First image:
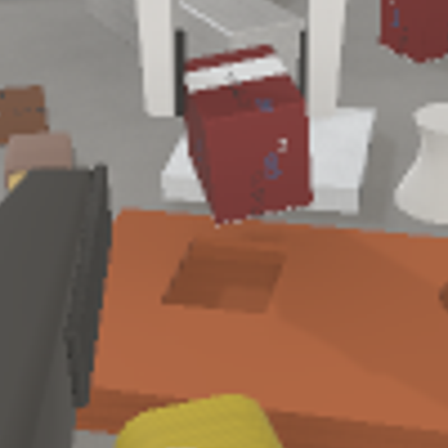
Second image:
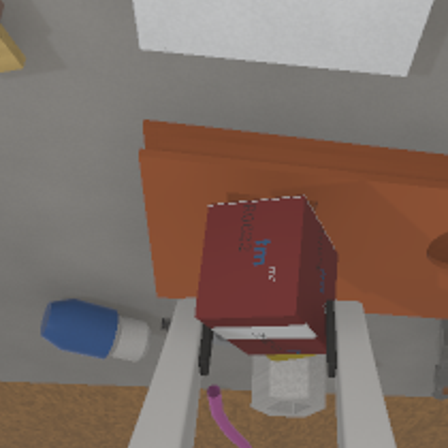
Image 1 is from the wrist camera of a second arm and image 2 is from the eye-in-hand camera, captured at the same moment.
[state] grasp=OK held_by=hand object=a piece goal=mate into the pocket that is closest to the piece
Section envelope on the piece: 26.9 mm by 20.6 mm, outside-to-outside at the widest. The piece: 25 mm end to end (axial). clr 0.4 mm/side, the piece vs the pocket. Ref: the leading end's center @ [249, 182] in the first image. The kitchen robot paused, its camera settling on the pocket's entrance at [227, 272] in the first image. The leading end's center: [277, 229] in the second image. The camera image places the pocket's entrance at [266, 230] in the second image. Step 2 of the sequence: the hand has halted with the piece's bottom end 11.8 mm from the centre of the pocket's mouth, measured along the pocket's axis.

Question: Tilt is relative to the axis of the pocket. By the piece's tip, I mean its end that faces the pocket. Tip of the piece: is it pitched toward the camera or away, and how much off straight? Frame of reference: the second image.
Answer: Toward, 7°

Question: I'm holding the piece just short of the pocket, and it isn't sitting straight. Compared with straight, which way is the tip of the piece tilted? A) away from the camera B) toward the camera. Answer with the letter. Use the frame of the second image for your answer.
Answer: B

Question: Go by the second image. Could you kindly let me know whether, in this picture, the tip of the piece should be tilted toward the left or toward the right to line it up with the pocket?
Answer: The tip should be tilted toward the left.

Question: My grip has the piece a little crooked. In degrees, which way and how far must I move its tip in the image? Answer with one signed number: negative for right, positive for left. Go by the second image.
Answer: 3°

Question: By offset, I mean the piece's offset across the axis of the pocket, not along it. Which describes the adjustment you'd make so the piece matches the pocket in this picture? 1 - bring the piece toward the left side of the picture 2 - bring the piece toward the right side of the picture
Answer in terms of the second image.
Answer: 1

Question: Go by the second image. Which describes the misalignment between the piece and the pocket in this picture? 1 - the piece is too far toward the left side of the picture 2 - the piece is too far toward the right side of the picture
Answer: 2

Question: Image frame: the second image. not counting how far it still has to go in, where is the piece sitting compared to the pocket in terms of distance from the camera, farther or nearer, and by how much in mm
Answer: nearer, 18.1 mm

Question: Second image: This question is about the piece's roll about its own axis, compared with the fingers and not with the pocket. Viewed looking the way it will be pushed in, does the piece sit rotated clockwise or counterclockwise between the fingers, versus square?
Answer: counterclockwise

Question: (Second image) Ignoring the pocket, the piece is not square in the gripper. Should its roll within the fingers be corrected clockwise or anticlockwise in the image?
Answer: Clockwise

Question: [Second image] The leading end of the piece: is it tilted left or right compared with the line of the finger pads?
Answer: Right

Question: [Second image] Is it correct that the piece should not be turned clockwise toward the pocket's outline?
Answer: No

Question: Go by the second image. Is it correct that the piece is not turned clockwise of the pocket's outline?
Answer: Yes
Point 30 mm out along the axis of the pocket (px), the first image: [224, 140]
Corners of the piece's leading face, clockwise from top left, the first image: [191, 160], [277, 143], [310, 205], [218, 225]
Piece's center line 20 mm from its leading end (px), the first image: [241, 101]
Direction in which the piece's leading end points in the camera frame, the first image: [0.10, 0.81, 0.58]
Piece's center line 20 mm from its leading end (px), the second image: [270, 315]
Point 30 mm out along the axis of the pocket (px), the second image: [263, 337]
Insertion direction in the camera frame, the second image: [0.01, -0.92, 0.40]
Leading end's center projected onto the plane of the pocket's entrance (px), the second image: [278, 185]
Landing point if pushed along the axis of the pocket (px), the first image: [249, 230]

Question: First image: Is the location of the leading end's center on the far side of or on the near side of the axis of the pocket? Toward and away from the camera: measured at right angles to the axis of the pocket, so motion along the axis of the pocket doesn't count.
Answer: Far side

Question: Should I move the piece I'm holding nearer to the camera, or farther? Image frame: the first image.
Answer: I should move it nearer.

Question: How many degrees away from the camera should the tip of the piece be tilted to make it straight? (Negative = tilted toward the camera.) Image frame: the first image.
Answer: -7°

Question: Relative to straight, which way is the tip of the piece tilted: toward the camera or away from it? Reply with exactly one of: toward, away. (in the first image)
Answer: away
